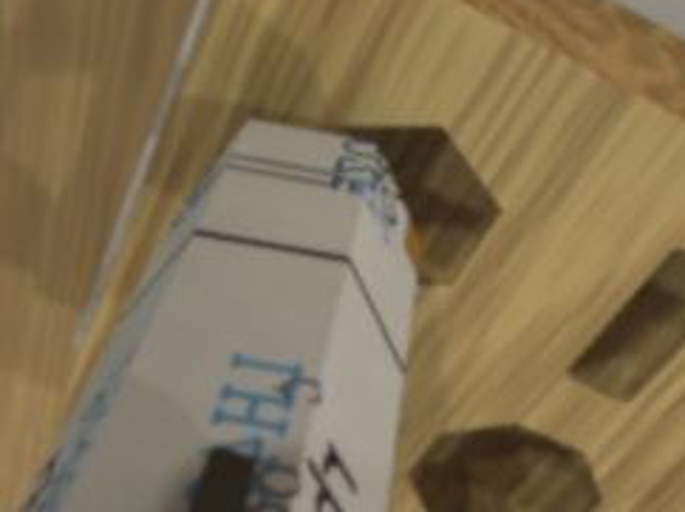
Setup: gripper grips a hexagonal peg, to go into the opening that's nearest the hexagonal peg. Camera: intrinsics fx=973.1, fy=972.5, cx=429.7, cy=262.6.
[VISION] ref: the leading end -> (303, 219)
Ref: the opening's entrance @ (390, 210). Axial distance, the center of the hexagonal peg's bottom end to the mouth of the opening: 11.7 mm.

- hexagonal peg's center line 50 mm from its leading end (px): (235, 430)
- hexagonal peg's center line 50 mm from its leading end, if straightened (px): (224, 448)
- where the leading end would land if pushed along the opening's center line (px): (316, 180)
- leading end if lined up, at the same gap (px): (381, 249)

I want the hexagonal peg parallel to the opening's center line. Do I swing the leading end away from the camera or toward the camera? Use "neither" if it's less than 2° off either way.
toward

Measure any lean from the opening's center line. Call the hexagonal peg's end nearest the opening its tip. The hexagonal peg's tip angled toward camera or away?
away

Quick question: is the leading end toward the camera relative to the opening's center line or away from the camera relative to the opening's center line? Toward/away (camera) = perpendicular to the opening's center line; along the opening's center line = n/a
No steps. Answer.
toward

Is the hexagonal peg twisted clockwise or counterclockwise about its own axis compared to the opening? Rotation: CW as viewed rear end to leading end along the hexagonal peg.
clockwise

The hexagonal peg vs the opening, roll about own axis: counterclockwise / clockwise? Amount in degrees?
clockwise, 13°
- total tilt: 5°
